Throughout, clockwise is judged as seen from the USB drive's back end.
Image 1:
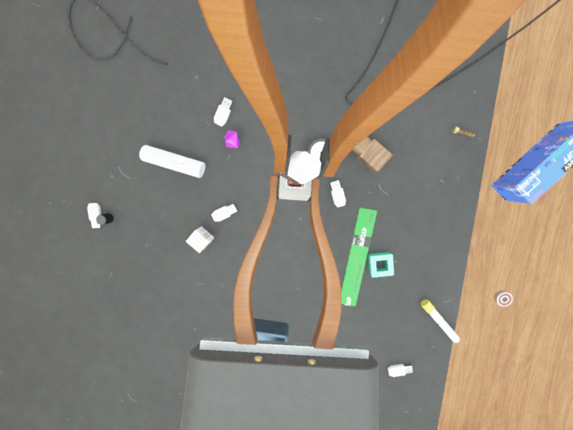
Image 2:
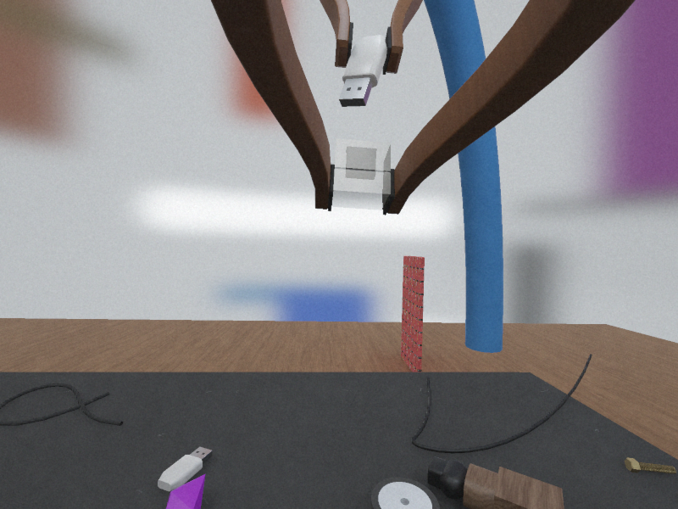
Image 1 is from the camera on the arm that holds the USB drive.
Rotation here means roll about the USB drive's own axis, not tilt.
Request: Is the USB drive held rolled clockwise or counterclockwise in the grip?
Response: Clockwise
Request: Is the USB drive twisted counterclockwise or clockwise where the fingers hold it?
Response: Clockwise
